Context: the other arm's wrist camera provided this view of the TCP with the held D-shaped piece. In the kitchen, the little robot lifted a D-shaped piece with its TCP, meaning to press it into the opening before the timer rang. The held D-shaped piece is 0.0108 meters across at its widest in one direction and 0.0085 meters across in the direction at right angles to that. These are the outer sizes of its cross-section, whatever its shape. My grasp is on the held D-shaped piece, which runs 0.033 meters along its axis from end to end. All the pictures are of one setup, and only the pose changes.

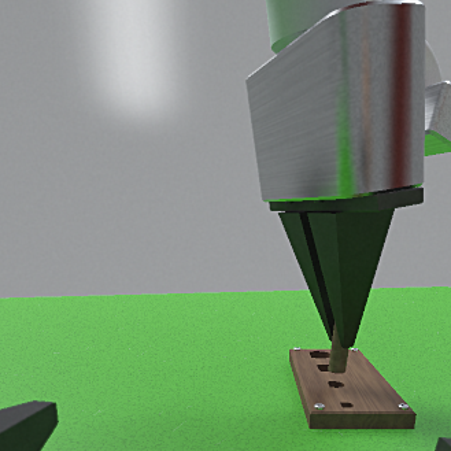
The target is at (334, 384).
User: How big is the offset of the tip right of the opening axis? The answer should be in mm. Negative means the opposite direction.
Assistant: 0.5
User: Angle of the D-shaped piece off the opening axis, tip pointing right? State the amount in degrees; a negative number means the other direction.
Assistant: -3.5
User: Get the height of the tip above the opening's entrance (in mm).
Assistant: 9.5 mm

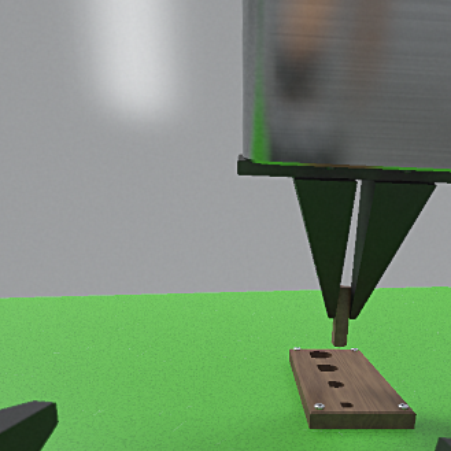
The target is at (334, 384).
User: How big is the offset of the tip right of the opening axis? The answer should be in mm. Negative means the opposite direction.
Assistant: 0.0
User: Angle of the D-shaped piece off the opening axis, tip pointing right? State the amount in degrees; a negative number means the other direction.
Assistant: 0.0
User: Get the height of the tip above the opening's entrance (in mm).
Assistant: 24.3 mm

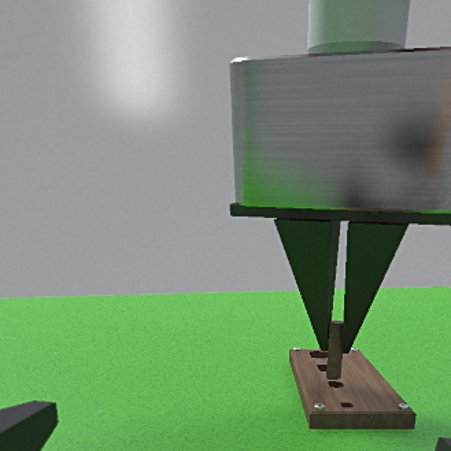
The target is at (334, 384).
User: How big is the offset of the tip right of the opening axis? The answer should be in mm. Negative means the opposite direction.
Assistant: -1.9
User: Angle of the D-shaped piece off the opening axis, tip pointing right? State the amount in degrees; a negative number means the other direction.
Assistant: 0.4
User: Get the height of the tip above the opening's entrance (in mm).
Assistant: 4.4 mm

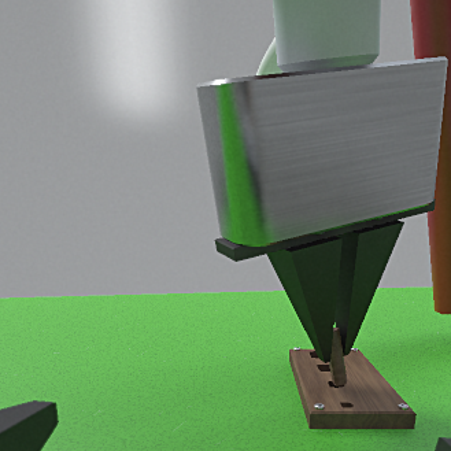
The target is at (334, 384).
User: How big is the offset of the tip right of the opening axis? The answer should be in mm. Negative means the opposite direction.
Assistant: 2.5
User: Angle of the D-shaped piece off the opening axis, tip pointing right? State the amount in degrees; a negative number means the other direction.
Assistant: 13.2
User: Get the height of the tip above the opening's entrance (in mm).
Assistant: 0.8 mm

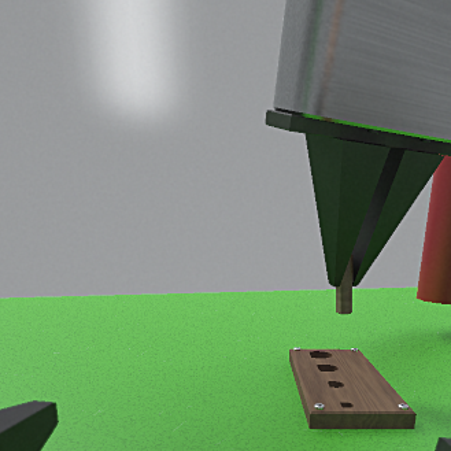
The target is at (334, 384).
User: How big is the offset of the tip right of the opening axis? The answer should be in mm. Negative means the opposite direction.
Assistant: 1.7
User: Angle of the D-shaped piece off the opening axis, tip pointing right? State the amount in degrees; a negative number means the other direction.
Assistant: 4.0
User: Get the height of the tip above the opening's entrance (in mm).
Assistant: 40.6 mm

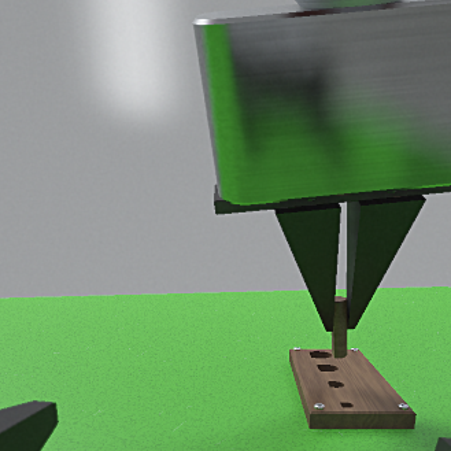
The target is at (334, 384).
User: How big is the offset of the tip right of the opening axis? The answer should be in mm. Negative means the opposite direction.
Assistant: 0.8
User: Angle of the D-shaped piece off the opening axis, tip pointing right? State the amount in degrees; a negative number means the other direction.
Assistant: 5.0
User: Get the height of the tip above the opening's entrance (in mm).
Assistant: 19.2 mm

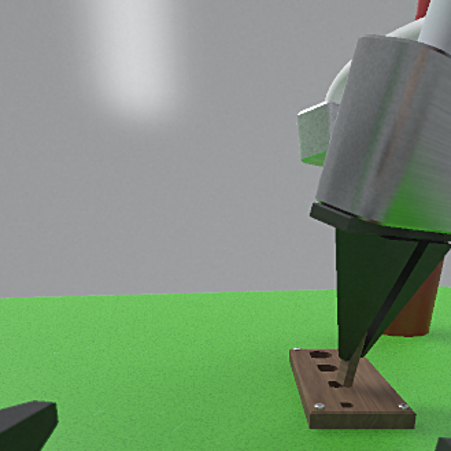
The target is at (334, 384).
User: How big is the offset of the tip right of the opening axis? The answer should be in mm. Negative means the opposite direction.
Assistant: 5.2
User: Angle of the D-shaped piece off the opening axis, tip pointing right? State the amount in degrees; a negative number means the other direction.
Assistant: -10.3
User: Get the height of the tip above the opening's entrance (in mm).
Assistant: 1.1 mm
